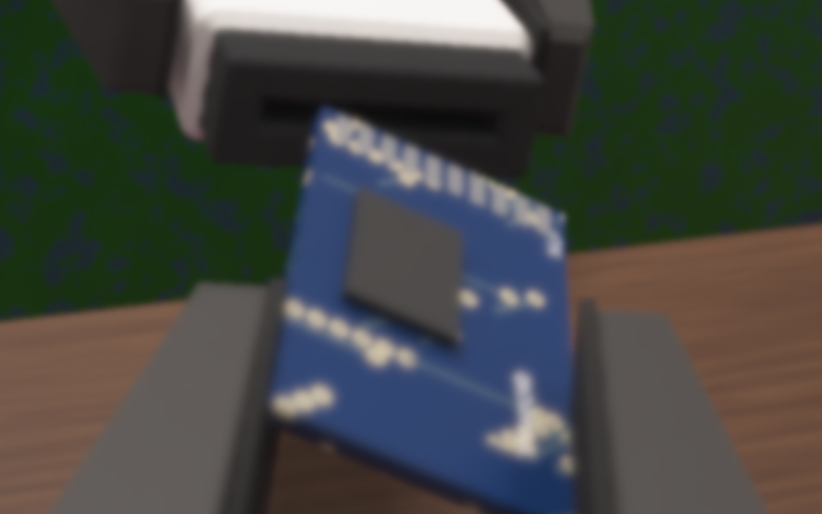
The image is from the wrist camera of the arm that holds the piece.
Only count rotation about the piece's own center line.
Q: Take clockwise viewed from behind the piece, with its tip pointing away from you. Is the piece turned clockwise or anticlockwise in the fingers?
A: Clockwise
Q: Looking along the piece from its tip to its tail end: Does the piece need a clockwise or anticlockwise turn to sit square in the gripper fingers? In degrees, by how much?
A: Clockwise, 24 deg
